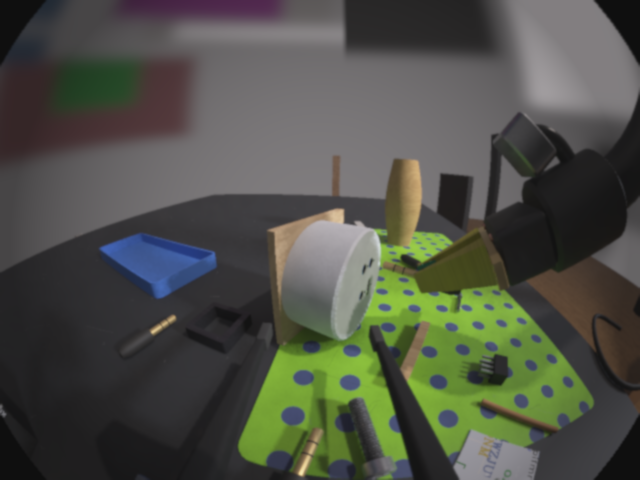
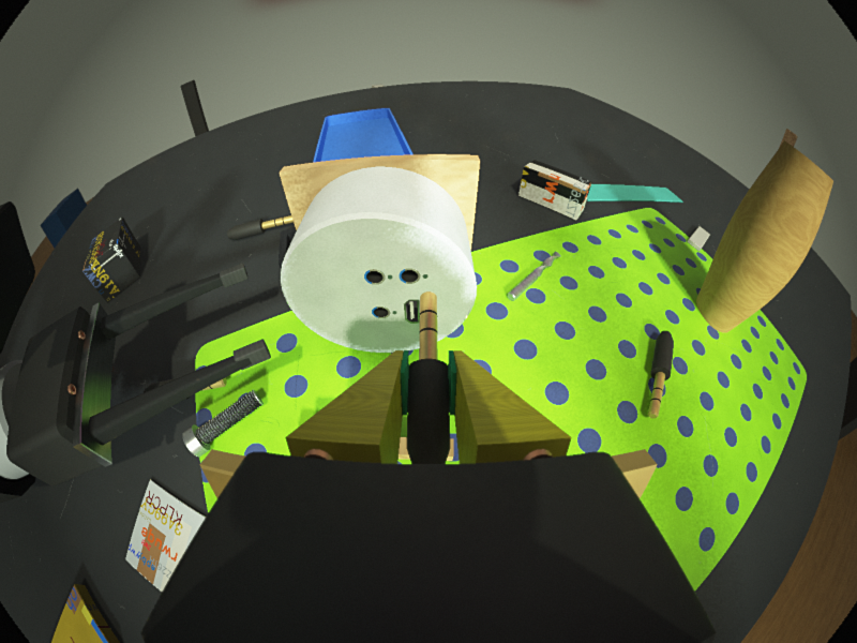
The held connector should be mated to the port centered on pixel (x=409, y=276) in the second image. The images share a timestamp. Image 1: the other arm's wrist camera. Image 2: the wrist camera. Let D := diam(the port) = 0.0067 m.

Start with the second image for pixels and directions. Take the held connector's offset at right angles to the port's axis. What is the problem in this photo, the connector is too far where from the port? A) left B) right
B
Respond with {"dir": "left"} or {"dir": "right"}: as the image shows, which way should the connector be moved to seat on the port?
{"dir": "left"}
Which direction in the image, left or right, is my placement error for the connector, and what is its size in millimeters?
Right, 7.3 mm
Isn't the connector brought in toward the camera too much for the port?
No
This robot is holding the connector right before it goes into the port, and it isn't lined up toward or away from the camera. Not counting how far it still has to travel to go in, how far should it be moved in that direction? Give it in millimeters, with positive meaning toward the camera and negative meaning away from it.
+2.2 mm
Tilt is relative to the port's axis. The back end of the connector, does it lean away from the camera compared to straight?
Yes
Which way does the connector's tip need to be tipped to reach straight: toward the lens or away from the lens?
Away from the lens, by 5°.
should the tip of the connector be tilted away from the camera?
yes
